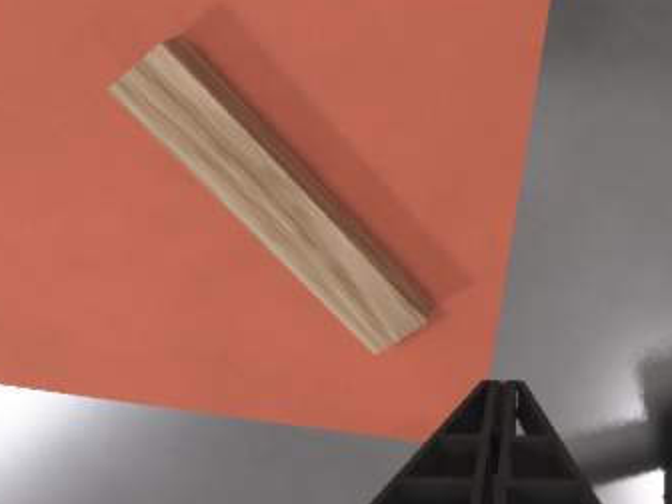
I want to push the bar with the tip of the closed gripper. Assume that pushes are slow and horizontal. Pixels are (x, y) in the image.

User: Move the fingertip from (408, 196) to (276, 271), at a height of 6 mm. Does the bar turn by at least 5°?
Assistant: Yes
